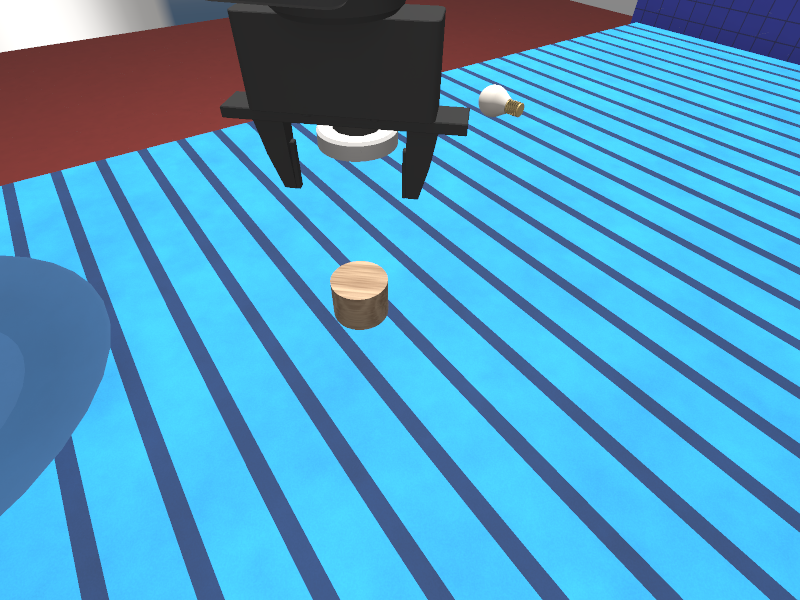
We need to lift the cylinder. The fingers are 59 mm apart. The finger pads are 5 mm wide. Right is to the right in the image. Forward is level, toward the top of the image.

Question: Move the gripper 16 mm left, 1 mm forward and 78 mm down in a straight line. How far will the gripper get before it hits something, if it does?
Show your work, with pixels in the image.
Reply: Path of the gripper's tip: (351, 191) to (335, 288)
Height above the table: 96 mm to 18 mm
After 69 mm, a finger hits the cylinder at (380, 283).
Answer: About 69 mm
